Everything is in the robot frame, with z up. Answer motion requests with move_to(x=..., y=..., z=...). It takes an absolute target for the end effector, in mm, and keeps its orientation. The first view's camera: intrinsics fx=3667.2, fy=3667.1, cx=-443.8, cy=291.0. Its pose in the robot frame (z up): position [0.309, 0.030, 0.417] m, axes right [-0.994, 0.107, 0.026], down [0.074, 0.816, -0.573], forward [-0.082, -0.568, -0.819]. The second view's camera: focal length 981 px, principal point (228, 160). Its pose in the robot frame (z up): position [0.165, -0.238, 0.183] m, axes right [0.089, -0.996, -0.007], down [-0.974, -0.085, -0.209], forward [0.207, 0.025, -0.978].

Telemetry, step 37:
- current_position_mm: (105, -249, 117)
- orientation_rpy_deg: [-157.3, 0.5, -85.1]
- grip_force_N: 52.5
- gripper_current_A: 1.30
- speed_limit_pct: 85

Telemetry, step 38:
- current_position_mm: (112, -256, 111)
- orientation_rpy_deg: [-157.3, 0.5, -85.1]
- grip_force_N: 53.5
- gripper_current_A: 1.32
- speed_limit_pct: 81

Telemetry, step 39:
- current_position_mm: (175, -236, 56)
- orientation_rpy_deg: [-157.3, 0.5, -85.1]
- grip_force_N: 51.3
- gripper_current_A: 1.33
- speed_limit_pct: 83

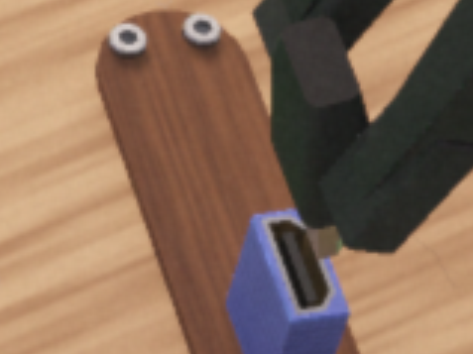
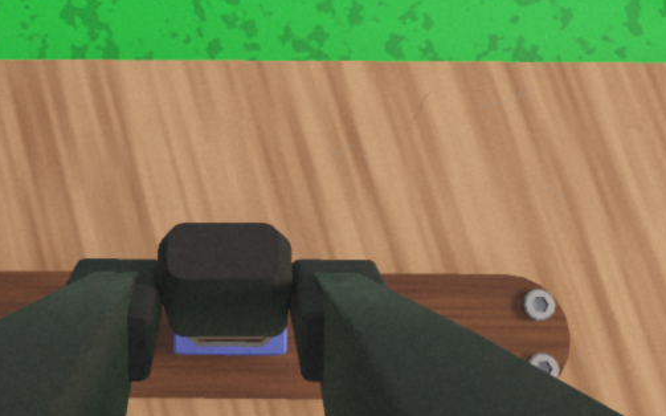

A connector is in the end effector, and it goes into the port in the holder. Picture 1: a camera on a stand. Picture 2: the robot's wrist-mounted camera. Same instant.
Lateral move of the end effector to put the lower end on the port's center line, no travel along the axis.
move_to(x=175, y=-236, z=56)
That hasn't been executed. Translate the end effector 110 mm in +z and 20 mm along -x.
move_to(x=155, y=-236, z=166)
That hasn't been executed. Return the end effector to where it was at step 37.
move_to(x=105, y=-249, z=117)
